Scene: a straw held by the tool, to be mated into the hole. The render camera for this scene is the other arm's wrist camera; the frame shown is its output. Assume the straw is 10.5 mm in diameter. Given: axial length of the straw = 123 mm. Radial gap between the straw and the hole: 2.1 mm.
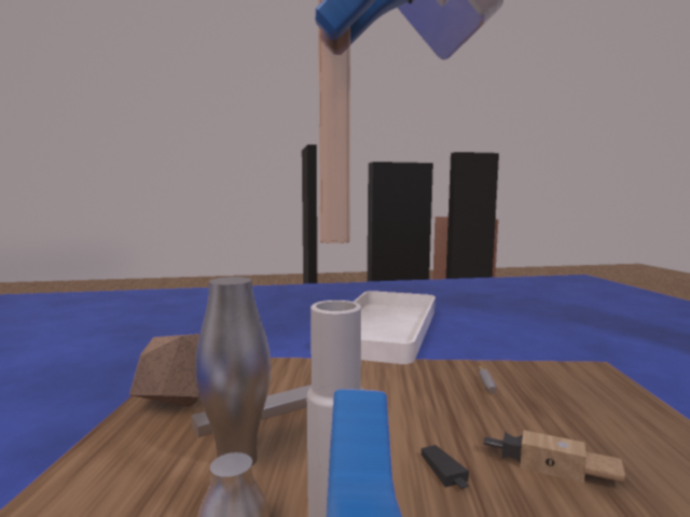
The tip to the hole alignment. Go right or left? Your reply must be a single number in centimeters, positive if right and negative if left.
0.05
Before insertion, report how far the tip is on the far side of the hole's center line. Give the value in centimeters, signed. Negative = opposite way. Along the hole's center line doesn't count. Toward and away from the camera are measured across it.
0.03
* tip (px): (334, 241)
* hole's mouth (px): (336, 306)
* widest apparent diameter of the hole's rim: 41 px
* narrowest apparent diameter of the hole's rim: 10 px
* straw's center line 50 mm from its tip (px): (334, 94)
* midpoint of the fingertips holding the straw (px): (325, 38)
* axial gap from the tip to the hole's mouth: 2.34 cm
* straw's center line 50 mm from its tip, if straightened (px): (334, 94)
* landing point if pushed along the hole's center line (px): (334, 305)
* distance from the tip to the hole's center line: 0.06 cm
